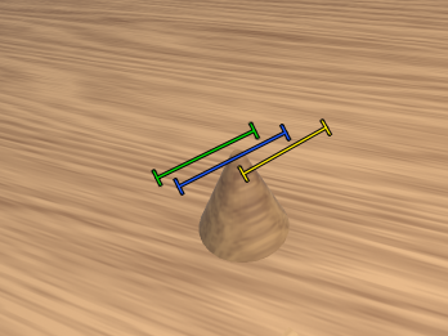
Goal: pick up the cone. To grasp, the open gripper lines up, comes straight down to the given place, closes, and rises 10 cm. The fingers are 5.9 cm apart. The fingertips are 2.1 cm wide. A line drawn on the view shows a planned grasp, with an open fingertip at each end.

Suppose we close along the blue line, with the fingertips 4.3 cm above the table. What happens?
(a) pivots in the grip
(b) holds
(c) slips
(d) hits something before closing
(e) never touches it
b
